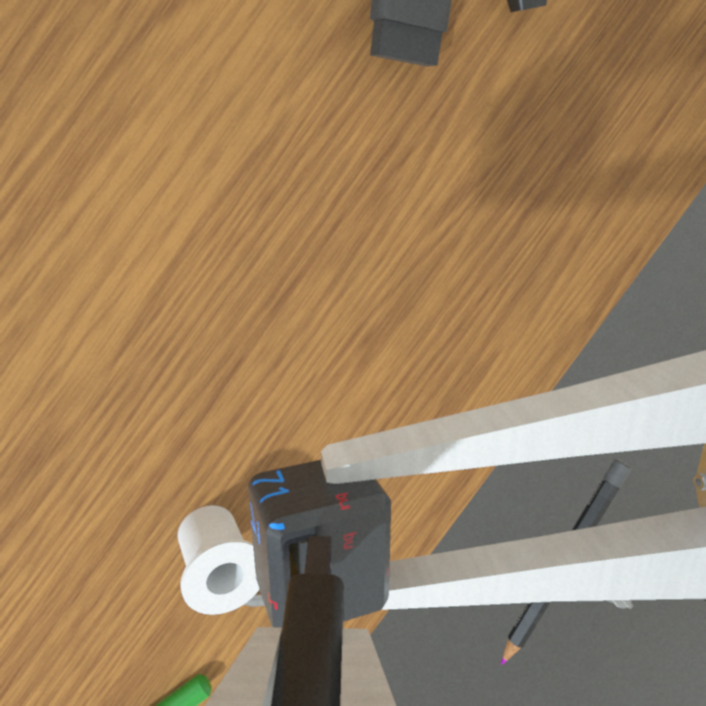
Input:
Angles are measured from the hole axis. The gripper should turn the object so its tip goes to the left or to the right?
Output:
So the tip goes to the left.
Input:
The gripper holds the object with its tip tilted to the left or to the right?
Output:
The tip is tilted to the right.
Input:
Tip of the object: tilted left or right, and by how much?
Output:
Right by 20°
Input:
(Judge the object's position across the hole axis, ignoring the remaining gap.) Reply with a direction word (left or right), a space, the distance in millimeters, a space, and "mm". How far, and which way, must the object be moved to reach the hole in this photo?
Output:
left 4 mm
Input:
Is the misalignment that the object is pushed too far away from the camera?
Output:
No
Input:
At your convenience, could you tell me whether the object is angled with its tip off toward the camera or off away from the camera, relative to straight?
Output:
Away
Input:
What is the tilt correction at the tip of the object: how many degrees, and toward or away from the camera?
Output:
9° toward the camera
